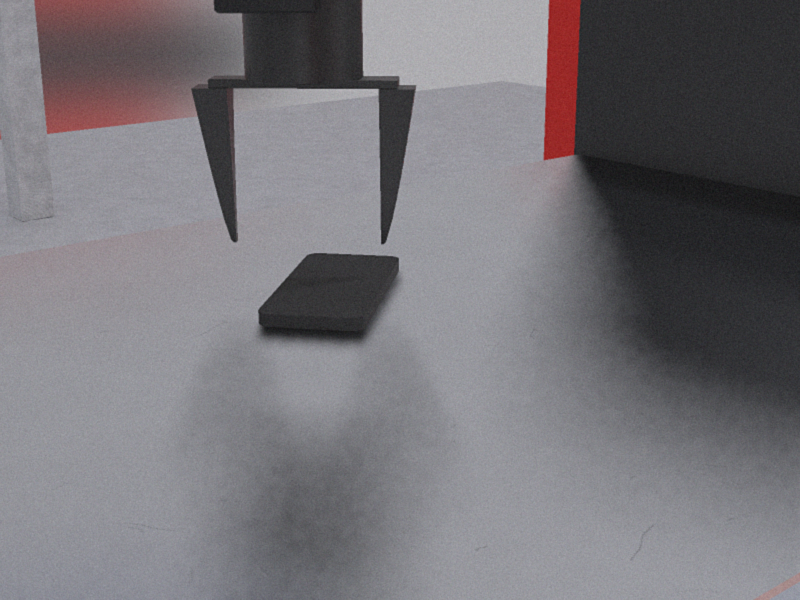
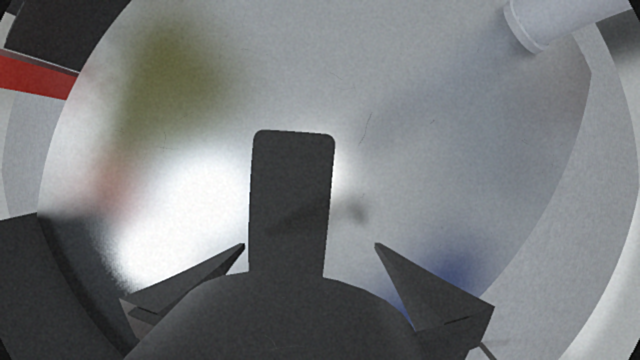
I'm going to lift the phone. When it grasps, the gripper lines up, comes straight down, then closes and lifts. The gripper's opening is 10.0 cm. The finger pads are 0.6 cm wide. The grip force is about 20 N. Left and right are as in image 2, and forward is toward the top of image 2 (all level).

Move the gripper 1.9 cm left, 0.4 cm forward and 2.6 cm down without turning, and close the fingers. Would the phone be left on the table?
No.

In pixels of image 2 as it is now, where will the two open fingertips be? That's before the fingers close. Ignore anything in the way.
(234, 229) and (346, 230)

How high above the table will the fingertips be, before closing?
0.6 cm
